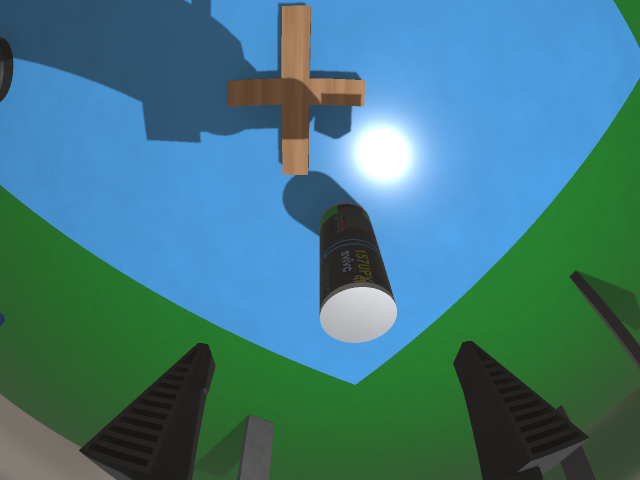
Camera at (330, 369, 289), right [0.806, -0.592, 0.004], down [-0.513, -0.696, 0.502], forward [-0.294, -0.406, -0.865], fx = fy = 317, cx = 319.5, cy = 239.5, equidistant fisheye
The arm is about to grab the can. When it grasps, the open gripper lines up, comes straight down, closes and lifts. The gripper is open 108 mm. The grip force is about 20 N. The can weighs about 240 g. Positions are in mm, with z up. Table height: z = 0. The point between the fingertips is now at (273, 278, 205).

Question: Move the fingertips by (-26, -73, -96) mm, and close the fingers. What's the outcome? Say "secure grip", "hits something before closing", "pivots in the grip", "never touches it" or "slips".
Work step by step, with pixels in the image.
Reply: Open fingertips: (289, 322) and (421, 320)
Their height above the table: 109 mm
Way in: clear.
The fingers overlap it by 25 mm from their tips.
They meet a corner or a slope.
That's too steep for friction to hold.
Answer: slips

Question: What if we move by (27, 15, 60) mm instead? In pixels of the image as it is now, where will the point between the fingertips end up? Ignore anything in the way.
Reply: (402, 472)

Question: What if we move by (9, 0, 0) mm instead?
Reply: (356, 351)

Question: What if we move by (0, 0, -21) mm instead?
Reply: (335, 325)

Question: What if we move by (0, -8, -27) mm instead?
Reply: (344, 325)

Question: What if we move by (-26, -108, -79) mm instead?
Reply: (380, 359)

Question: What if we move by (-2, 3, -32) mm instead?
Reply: (327, 307)

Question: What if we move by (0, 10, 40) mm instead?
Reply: (326, 437)
